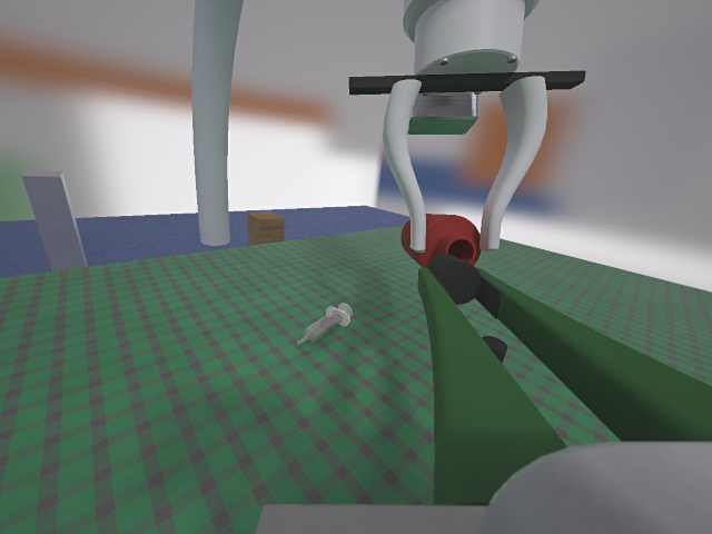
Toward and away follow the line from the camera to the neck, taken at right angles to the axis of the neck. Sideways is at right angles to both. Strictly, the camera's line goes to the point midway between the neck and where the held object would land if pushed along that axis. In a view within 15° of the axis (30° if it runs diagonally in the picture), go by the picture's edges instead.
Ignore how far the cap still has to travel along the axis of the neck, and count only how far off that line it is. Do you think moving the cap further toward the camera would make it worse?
Yes
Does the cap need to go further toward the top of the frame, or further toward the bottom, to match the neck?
Further toward the top
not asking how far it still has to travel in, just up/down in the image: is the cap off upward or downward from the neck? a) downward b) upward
a
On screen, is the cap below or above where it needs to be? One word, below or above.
below
